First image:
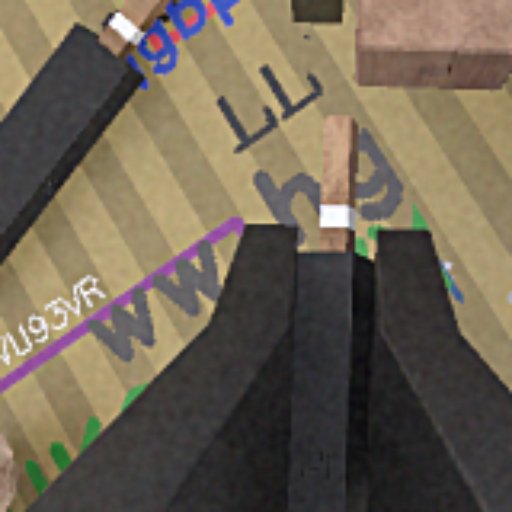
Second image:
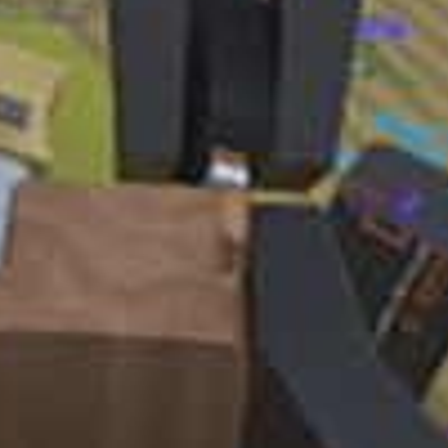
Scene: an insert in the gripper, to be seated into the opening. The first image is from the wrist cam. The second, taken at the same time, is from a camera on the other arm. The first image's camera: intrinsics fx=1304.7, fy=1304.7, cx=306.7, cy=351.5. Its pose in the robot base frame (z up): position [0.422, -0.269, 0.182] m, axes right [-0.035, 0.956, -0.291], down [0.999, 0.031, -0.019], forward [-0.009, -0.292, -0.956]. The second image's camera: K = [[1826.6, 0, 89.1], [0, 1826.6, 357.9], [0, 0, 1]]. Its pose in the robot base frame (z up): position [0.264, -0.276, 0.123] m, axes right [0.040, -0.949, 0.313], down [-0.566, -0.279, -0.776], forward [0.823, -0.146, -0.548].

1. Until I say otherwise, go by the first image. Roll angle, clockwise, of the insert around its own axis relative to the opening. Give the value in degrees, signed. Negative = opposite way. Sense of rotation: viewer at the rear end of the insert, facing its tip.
-13.2

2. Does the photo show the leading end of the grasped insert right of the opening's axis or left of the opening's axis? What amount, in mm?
9.6 mm left

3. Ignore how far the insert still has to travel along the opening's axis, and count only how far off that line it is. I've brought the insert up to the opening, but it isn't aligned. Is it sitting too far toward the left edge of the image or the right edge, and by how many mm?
The left edge, 9.6 mm

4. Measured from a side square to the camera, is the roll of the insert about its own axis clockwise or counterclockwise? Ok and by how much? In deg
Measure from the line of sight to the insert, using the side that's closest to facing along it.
Unclear from this view: somewhere between 15.0° clockwise and 23.0° counterclockwise. A closer look or another angle would help.

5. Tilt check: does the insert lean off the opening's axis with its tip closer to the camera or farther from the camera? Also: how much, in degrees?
0.0°

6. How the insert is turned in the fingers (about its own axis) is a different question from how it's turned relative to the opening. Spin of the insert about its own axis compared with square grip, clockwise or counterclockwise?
counterclockwise
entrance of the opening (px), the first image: (434, 71)
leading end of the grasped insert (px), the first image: (342, 118)
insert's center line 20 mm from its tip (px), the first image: (335, 306)
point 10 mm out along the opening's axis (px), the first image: (430, 165)
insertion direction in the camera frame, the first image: [0.04, -1.00, 0.01]
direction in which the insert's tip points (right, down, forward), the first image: [0.04, -1.00, 0.01]
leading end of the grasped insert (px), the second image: (226, 255)
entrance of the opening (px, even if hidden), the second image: (111, 277)
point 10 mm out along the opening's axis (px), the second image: (114, 216)
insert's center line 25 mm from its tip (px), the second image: (220, 119)
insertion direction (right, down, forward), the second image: [-0.04, 0.57, -0.82]
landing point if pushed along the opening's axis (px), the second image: (227, 289)
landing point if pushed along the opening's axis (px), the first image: (343, 69)
